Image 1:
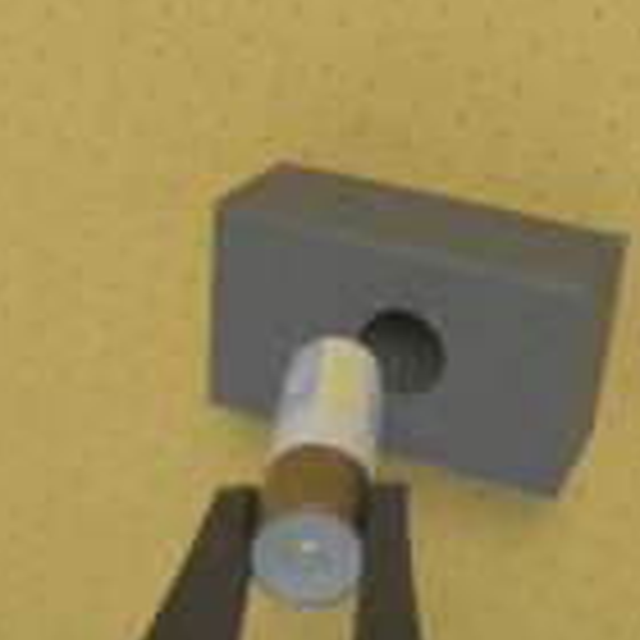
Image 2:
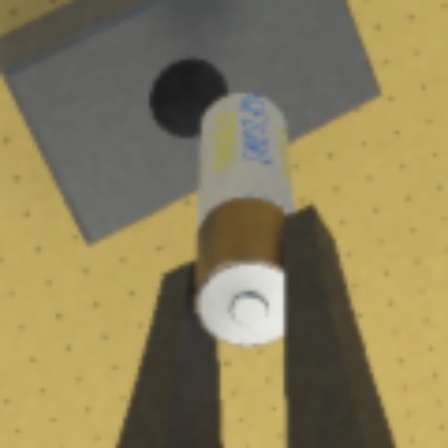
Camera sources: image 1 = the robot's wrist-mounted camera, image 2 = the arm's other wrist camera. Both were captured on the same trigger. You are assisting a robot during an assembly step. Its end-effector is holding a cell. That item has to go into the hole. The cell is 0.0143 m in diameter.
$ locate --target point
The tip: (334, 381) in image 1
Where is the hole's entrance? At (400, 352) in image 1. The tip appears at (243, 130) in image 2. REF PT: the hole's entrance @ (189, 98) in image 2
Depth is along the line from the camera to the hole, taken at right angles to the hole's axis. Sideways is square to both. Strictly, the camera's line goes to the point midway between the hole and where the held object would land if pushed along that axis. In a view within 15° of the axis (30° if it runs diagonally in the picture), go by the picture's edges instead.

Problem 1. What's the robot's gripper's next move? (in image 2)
Tilt the cell's back end 17° to the right and 11° toward the top of the picture, pivoting on its tip. Move the cell 4 mm to the left and 1 mm toward the top of the picture. Then push it straight in.
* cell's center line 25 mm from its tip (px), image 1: (322, 459)
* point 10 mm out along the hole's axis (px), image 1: (377, 377)
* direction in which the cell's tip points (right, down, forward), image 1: [0.04, -0.42, 0.91]
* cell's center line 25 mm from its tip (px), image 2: (246, 206)
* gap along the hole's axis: 19 mm
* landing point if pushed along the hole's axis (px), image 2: (211, 101)
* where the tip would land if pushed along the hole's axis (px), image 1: (382, 333)
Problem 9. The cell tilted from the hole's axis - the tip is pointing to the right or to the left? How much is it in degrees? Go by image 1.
14° left
